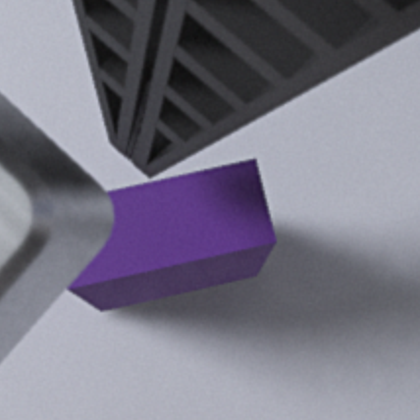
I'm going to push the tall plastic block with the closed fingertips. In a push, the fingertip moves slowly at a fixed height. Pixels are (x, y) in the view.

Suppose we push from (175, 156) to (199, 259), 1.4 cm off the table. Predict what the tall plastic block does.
It slides, and turns clockwise by about 40° (seen from above).
